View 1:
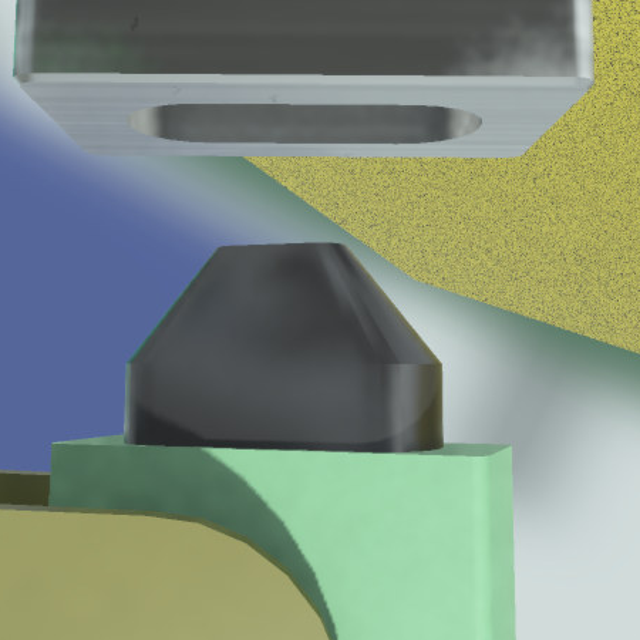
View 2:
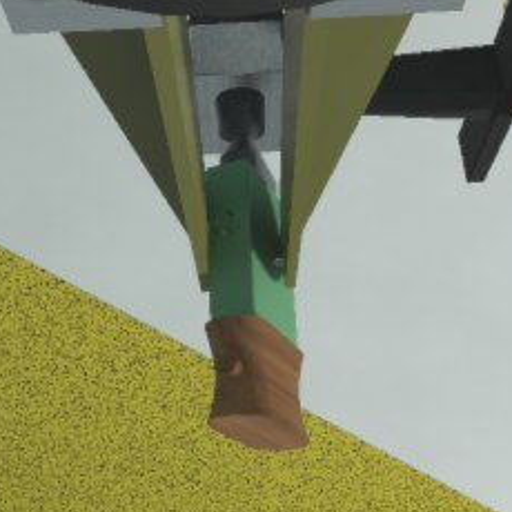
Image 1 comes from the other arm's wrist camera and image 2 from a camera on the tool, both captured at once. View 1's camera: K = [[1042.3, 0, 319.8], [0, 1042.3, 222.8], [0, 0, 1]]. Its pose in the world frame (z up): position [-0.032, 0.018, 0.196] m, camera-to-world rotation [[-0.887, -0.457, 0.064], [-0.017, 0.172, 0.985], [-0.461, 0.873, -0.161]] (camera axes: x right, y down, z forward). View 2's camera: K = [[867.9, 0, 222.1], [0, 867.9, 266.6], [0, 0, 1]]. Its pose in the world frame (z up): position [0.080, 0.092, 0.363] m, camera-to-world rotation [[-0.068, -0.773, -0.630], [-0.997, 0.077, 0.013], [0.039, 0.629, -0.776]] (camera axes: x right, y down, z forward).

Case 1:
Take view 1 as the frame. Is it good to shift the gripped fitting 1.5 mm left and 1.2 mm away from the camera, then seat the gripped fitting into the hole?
No. That move goes the wrong way. Roll the gripped fitting 20° clockwise, as seen from its tail end. Shift the gripped fitting 1.5 mm right and 1.2 mm away from the camera. Then push it straight in.

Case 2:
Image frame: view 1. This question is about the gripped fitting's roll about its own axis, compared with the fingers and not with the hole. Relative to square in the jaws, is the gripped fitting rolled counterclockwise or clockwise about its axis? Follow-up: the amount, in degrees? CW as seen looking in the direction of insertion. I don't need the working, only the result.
counterclockwise, 20°

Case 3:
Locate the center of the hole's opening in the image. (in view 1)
(304,125)

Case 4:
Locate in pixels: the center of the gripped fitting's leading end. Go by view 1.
(281,247)

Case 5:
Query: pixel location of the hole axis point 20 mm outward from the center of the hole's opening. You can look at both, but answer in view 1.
(303,422)

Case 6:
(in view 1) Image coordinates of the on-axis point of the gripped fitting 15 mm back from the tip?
(279,479)

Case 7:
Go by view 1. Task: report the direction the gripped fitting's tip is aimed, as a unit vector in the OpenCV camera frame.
[0.00, -0.99, 0.14]

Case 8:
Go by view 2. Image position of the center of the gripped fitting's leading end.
(247,143)

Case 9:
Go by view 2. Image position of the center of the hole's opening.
(240,116)

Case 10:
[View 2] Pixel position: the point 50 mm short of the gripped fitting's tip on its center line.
(257,348)

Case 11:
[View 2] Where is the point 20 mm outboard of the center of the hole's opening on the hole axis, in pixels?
(244,190)

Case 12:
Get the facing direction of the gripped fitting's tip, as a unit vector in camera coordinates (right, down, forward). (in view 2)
[-0.03, -0.92, 0.40]

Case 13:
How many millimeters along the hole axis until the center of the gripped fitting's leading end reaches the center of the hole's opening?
8.5 mm

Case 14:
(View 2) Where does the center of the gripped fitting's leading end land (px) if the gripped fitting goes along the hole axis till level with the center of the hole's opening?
(245,112)

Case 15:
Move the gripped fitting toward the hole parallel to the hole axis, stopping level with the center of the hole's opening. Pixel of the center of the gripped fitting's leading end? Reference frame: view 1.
(282,121)

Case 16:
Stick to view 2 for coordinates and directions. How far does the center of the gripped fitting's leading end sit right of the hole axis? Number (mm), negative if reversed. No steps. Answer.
+1.2
